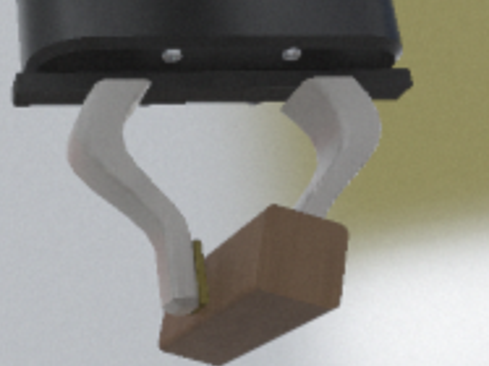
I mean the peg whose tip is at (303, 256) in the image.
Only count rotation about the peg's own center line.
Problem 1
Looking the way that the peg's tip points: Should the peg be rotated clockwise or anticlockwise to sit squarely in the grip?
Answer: clockwise
